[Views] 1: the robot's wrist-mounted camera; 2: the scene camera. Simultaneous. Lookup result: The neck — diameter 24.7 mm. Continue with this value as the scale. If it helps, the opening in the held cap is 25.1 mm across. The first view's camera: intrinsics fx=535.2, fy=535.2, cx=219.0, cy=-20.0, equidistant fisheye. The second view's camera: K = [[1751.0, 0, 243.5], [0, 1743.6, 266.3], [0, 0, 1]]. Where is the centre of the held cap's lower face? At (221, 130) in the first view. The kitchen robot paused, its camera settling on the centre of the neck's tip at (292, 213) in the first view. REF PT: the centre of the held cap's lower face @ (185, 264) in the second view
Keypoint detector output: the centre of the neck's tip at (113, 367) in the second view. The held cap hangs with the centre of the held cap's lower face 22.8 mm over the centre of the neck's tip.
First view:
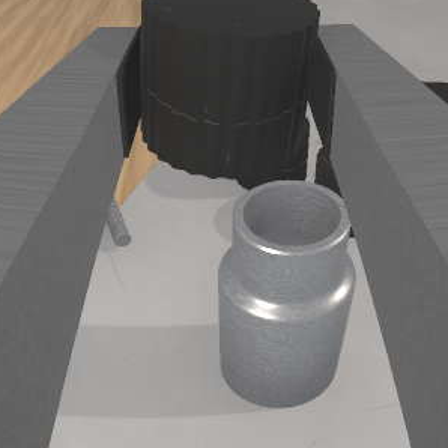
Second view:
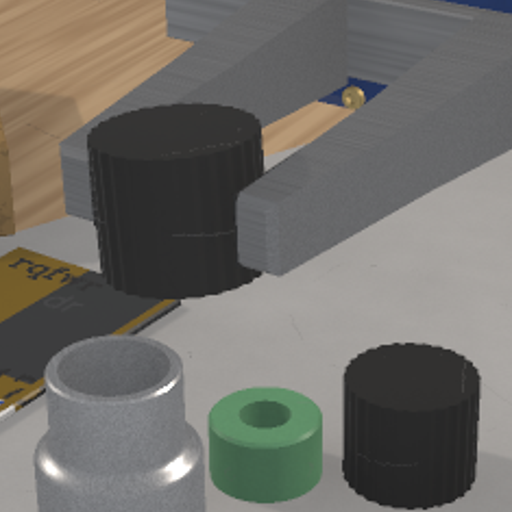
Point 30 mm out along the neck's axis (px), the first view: (300, 84)
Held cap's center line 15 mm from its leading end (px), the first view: (227, 54)
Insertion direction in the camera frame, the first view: [0.01, 0.97, 0.26]
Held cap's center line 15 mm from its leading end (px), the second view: (178, 182)
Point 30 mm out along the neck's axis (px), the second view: (104, 215)
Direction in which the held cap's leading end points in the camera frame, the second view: [0.07, 0.92, 0.39]
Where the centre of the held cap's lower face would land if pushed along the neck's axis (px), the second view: (190, 380)
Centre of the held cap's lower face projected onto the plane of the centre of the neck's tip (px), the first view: (222, 226)
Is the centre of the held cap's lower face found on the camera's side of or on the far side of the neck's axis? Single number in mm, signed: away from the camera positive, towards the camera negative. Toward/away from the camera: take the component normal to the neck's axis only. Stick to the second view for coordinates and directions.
-6
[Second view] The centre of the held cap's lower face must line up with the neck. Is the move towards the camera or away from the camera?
Away
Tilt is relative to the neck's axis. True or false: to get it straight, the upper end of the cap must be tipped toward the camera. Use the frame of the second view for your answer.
True
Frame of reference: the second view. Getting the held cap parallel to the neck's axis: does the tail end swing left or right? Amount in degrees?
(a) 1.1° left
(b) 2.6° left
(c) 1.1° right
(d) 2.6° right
d
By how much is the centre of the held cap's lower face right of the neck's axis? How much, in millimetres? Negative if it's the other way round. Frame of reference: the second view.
13
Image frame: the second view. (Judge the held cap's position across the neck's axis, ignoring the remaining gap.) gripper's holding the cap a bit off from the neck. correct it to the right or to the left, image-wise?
to the left
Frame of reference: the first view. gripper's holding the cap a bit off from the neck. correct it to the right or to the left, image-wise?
to the right
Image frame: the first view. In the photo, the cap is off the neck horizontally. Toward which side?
The left side
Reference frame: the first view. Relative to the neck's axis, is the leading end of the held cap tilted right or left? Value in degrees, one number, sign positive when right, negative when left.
-4.6
